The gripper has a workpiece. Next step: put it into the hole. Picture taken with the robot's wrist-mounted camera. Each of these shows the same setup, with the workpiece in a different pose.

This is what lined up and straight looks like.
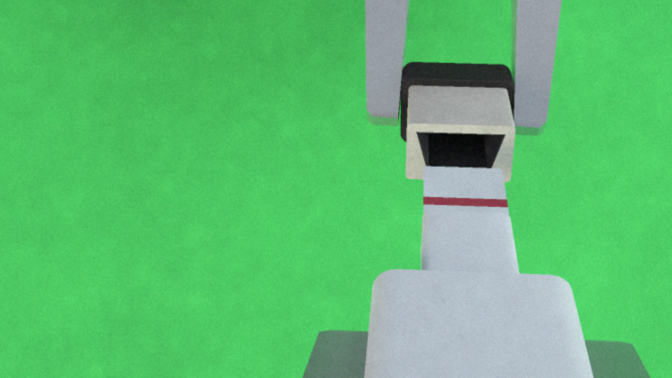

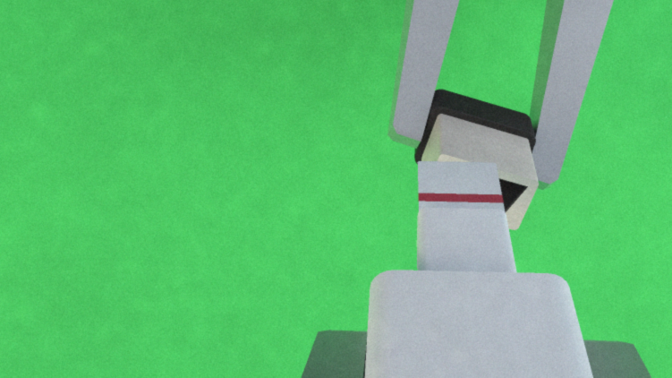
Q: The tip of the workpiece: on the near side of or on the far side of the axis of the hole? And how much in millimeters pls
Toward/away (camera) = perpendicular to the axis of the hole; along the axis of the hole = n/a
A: near side, 10 mm
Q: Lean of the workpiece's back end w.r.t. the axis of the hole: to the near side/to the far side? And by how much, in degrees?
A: far side, 1°
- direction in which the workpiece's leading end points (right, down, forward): [0.02, -0.49, 0.87]

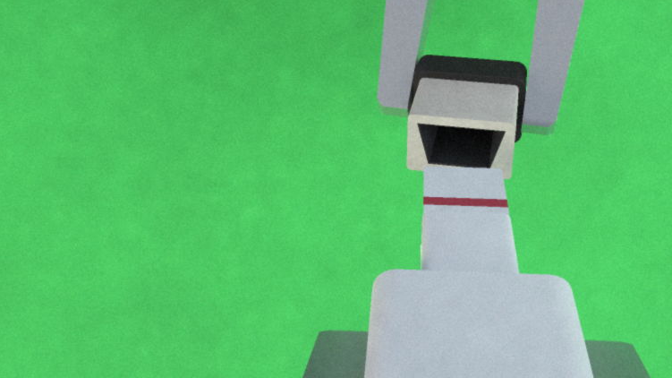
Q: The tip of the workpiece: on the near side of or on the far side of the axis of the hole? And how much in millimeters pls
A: far side, 1 mm
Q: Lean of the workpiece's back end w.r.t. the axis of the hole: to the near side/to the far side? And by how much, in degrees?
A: near side, 1°
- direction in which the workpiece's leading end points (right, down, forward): [0.04, -0.46, 0.89]

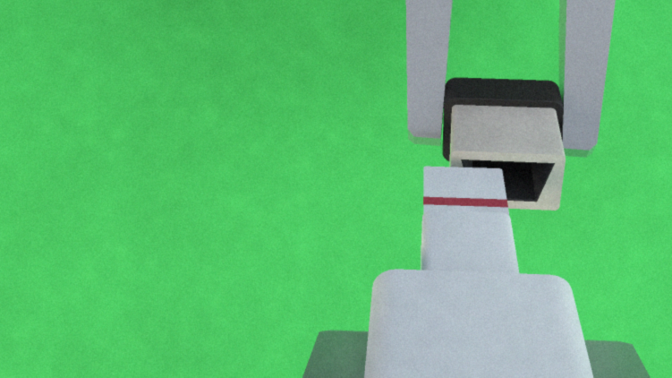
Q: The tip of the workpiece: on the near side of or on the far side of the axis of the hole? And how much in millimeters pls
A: near side, 2 mm
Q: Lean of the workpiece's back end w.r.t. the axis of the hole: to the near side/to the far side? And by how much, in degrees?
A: near side, 3°
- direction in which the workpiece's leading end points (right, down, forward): [0.04, -0.46, 0.89]

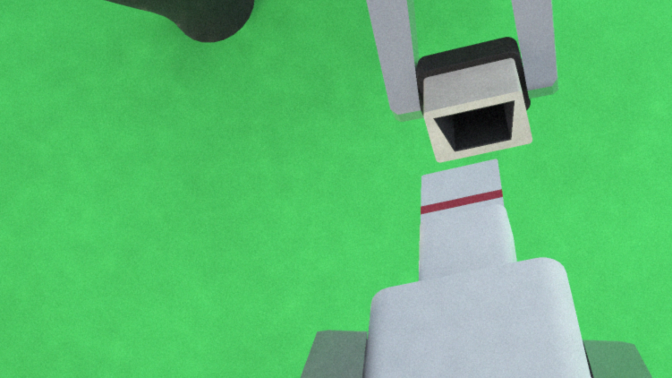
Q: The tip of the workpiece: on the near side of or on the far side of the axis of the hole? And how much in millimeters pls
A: near side, 1 mm
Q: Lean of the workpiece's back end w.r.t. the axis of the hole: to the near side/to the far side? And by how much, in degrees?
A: 0°
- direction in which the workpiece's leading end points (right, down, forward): [0.05, -0.46, 0.88]

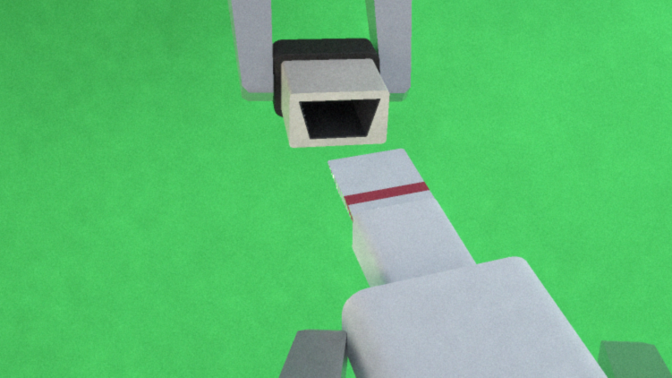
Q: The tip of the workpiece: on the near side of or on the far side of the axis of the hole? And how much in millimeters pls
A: near side, 3 mm
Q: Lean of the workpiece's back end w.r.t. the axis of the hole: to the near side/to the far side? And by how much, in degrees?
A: far side, 8°
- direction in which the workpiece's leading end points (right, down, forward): [-0.33, -0.52, 0.79]

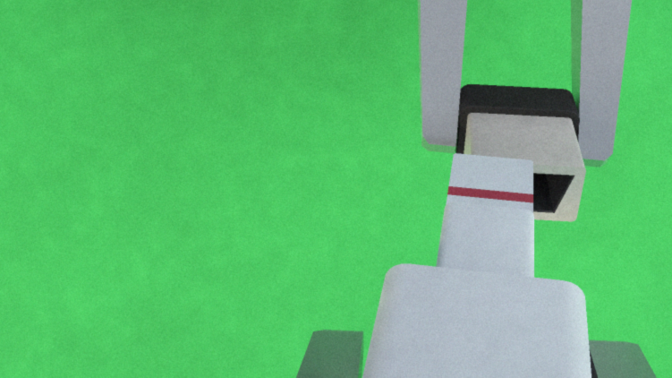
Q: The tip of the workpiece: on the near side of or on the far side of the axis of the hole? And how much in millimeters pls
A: near side, 6 mm
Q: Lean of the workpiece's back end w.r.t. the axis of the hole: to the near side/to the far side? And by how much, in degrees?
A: near side, 2°
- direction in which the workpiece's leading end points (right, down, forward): [0.15, -0.51, 0.85]

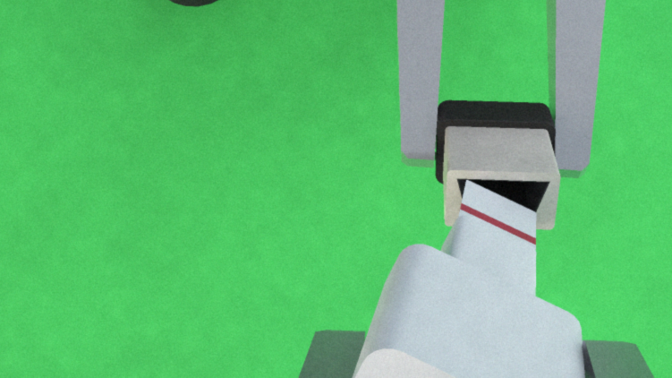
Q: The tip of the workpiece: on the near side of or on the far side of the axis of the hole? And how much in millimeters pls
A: far side, 1 mm
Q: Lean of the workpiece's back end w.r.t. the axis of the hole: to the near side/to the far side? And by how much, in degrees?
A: near side, 9°
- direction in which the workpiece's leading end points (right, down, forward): [0.18, -0.33, 0.93]
